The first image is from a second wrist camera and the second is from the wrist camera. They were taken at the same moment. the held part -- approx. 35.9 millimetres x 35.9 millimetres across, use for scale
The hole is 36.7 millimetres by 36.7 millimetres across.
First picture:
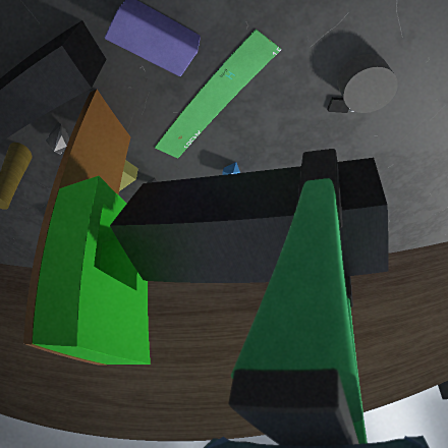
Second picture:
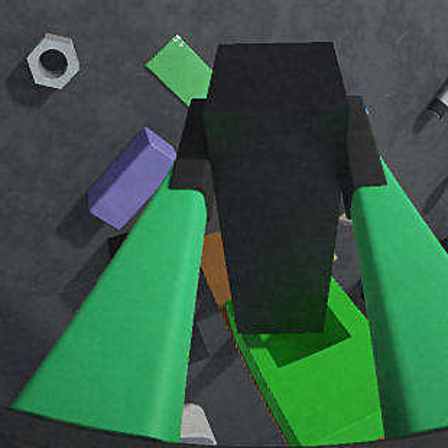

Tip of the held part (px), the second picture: (279, 299)
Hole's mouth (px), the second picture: (298, 326)
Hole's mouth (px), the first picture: (119, 248)
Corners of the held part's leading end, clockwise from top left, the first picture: (143, 183), (167, 235), (143, 280), (109, 225)
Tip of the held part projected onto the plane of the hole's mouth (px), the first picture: (113, 237)

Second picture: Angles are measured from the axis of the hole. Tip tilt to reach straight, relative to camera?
9.9° toward the camera.

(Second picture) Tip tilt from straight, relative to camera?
9.9° away from the camera.
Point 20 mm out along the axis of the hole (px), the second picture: (295, 300)
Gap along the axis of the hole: 20 mm

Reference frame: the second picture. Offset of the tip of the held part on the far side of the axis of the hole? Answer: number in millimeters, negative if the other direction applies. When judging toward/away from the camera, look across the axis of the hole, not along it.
2
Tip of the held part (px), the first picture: (141, 231)
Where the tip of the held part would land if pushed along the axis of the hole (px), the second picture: (283, 325)
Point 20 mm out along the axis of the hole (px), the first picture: (147, 242)

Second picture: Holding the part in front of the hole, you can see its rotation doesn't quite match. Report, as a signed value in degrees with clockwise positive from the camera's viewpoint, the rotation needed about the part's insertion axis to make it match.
-23.4 degrees

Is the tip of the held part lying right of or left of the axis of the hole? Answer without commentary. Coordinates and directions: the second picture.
Left
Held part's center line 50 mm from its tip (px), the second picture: (278, 232)

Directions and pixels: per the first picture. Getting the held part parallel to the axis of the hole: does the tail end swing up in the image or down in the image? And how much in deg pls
Up, 8.9°

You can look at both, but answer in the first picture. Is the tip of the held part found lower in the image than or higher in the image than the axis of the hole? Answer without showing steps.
Higher

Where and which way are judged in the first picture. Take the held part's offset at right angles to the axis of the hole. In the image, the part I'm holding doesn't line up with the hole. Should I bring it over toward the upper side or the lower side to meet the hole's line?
lower
